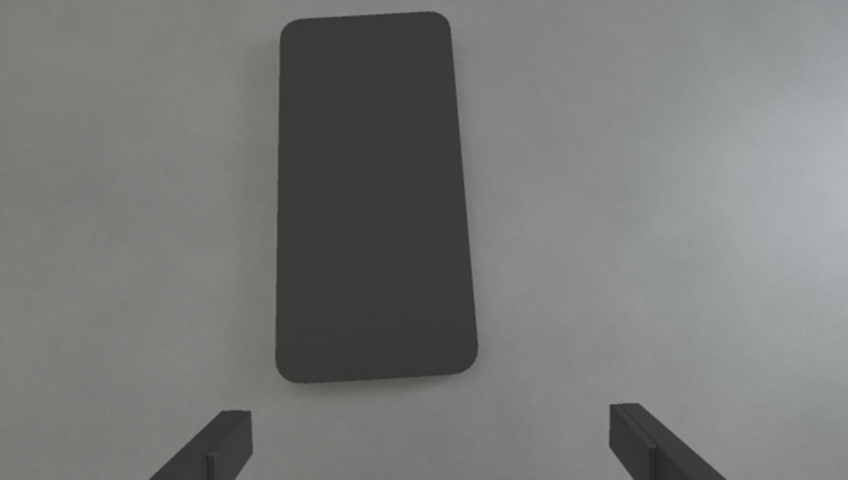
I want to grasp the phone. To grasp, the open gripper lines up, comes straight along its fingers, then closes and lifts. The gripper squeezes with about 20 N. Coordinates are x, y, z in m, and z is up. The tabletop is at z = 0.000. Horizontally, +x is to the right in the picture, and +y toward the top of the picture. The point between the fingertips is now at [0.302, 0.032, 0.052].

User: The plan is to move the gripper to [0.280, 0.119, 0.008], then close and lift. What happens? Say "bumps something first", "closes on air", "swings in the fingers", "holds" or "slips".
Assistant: holds

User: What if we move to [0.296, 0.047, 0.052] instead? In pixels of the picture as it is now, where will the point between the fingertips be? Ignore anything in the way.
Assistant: [406, 367]
